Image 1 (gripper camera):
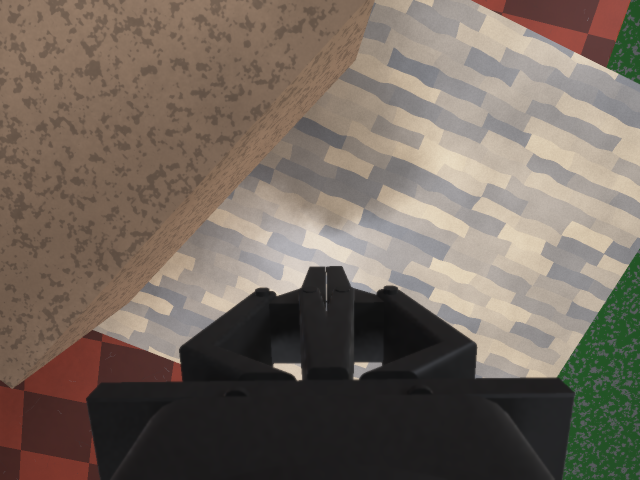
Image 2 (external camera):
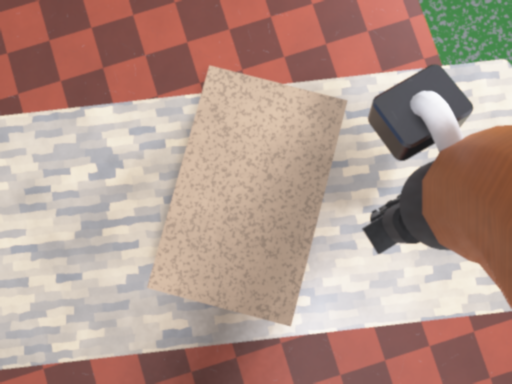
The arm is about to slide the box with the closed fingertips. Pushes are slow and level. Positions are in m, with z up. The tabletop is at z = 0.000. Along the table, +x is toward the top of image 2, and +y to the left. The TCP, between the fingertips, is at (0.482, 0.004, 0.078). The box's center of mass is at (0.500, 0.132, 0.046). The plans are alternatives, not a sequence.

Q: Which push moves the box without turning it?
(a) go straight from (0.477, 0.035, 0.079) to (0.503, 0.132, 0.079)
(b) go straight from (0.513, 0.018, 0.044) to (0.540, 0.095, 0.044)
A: (a)

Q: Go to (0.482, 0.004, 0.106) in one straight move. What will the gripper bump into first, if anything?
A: Nothing

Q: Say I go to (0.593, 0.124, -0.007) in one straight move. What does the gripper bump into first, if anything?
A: The box

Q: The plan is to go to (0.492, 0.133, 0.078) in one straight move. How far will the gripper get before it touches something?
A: About 0.052 m
